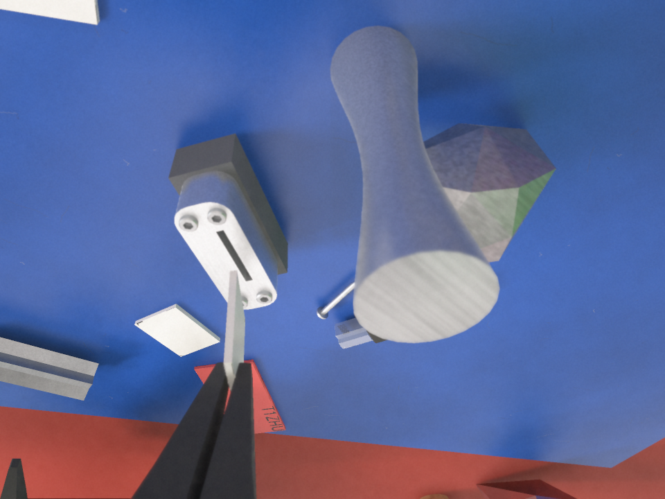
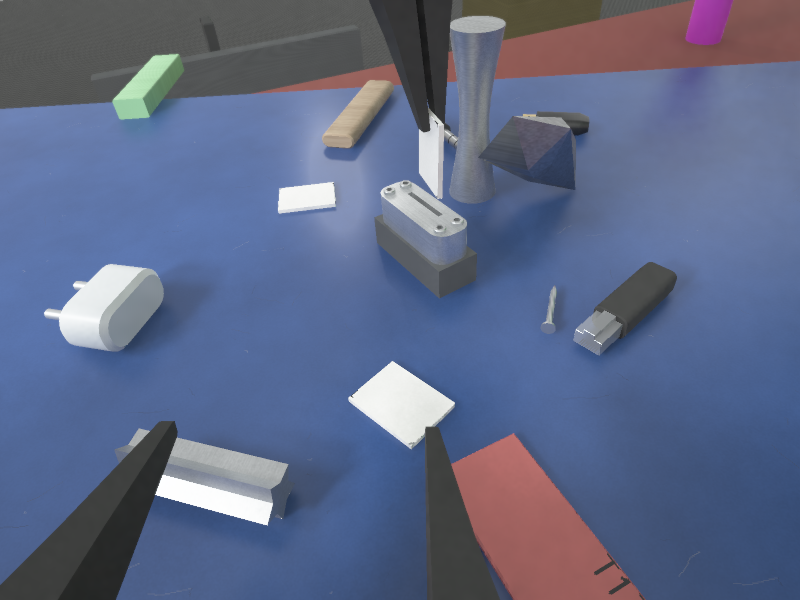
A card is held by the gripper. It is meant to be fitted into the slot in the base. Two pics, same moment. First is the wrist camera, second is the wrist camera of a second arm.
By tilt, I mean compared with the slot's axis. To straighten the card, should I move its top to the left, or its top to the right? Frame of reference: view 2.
Top to the left
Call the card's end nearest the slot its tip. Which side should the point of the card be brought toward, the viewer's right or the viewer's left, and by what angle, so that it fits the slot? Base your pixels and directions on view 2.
The viewer's right, 2.0°
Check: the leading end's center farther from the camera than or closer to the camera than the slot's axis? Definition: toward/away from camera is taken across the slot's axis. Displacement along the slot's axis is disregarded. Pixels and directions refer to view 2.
closer
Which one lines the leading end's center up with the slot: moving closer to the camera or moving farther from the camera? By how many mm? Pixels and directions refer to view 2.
4.5 mm farther
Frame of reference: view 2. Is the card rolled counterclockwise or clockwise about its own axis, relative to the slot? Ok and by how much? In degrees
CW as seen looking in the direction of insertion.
16.2° clockwise
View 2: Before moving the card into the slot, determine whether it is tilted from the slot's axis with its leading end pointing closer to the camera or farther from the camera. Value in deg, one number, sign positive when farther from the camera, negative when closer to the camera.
-1.3
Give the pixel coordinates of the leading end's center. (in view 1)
[238, 296]
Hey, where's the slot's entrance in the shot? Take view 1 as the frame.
[235, 257]
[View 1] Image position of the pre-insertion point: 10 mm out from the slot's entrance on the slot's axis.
[232, 280]
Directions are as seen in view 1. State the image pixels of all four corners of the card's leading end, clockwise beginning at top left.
[229, 270], [237, 269], [245, 319], [238, 319]
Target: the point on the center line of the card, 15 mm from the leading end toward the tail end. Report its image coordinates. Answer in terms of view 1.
[236, 335]
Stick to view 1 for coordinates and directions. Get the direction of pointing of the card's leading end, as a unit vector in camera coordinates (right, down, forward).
[-0.08, -0.70, 0.70]
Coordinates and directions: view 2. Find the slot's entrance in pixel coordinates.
[424, 203]
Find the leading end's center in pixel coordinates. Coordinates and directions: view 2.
[430, 185]
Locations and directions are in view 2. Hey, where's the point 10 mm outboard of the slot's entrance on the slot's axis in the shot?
[423, 184]
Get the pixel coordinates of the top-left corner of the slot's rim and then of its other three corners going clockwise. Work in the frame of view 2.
[407, 193], [411, 191], [443, 214], [438, 216]
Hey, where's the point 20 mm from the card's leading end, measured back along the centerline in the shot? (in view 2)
[430, 141]
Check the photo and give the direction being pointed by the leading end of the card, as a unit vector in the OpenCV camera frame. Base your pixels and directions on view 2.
[0.03, 0.76, 0.65]
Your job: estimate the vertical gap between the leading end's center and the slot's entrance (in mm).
11.9
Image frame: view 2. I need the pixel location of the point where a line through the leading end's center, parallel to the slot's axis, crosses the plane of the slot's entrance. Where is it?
[430, 208]
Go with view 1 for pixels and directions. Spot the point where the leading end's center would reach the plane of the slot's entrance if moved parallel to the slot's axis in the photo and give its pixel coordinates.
[240, 267]
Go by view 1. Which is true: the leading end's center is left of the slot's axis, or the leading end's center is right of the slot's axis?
right
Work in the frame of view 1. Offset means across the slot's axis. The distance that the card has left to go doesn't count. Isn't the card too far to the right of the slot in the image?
Yes
